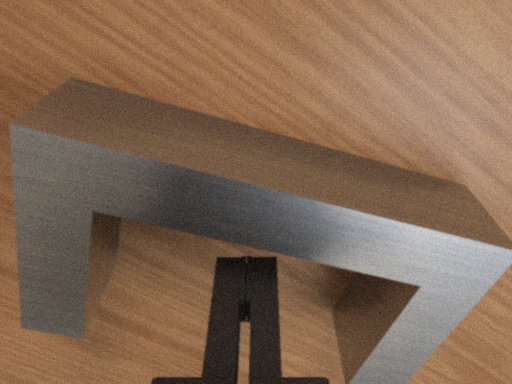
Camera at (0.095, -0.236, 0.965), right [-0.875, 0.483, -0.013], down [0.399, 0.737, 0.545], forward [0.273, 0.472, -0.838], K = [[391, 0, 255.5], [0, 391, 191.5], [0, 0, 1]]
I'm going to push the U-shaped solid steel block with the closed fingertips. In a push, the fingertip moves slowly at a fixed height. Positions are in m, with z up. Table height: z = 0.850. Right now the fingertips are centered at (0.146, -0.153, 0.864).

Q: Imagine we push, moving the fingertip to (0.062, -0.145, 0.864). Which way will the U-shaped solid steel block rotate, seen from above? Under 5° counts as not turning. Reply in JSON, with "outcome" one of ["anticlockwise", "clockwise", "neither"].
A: {"outcome": "anticlockwise"}

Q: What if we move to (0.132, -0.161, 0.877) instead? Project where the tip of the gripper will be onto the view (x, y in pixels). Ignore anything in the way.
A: (273, 265)

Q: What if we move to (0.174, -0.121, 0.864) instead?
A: (226, 342)
